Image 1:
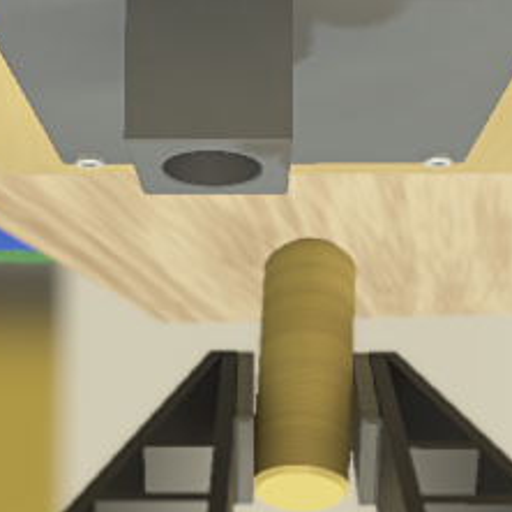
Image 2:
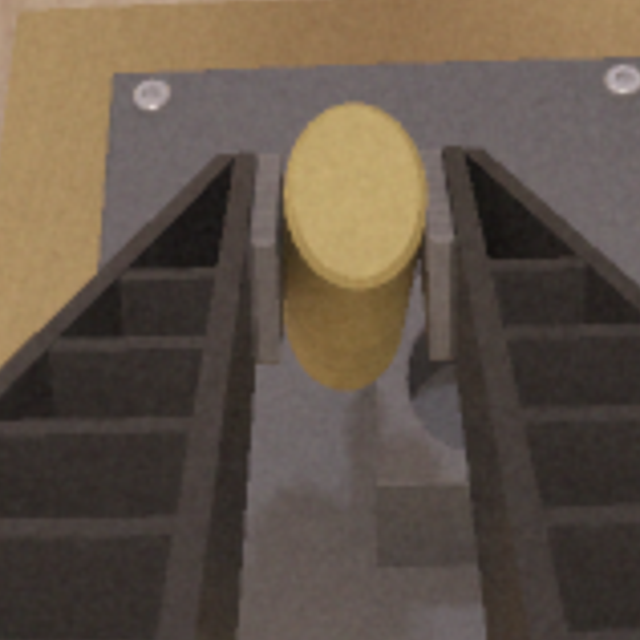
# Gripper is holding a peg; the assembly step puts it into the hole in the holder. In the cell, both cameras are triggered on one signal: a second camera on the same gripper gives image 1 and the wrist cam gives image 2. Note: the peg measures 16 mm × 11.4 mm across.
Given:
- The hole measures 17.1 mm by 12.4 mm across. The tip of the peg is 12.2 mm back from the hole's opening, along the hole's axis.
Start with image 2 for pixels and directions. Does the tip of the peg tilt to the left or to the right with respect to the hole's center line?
left
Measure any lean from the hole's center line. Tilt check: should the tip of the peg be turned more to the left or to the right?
right
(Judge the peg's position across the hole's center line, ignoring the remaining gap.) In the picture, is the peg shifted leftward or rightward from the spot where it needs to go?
It's shifted leftward.
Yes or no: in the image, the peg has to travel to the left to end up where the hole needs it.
No
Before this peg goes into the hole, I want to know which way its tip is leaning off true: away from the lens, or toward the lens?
Away from the lens
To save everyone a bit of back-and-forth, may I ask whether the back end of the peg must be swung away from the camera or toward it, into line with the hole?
Away
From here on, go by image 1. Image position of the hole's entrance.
(212, 170)
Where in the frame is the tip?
(310, 266)
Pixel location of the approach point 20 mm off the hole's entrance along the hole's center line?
(211, 329)
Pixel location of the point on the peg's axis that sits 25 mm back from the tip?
(301, 457)
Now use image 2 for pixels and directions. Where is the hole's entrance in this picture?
(470, 375)
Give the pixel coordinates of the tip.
(344, 311)
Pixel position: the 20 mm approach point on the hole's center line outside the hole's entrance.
(477, 254)
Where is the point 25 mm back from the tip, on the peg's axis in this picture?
(354, 212)
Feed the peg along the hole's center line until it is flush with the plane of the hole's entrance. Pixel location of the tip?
(347, 382)
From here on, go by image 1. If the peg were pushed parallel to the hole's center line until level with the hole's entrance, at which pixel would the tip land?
(310, 169)
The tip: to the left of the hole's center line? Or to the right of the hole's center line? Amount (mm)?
right, 12.3 mm
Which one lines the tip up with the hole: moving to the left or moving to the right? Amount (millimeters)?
left, 12.3 mm
